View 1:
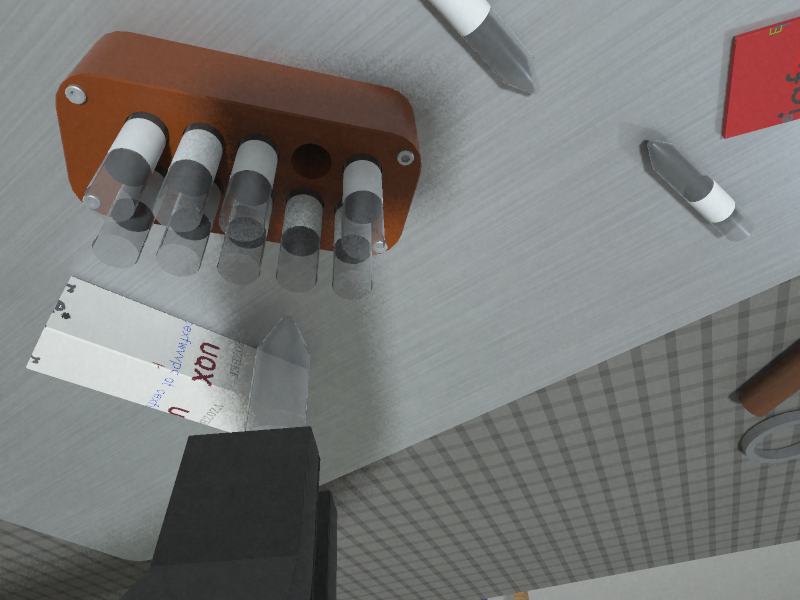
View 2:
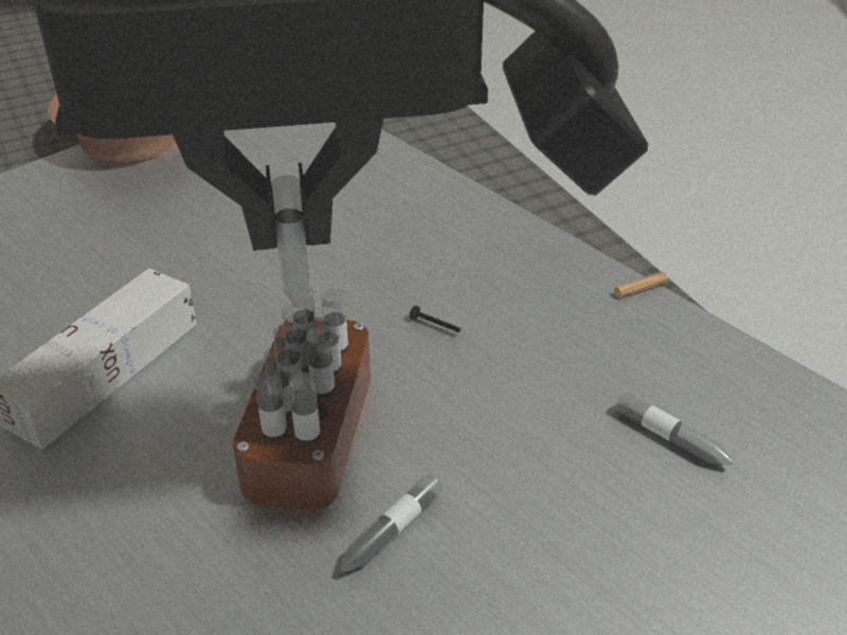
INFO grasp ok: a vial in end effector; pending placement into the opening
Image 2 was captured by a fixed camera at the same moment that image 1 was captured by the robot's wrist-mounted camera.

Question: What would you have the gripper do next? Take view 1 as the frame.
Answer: Shift the vial 1.4 mm right and 3.0 mm toward the camera. Then guide it straight in.
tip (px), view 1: (287, 319)
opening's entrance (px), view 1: (311, 161)
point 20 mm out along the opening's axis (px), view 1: (306, 206)
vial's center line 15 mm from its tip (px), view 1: (280, 380)
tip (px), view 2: (298, 307)
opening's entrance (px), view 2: (315, 412)
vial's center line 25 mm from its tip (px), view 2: (292, 253)
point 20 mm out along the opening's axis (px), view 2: (312, 376)
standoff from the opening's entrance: 54.2 mm
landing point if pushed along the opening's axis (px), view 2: (309, 409)
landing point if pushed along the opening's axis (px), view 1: (305, 170)
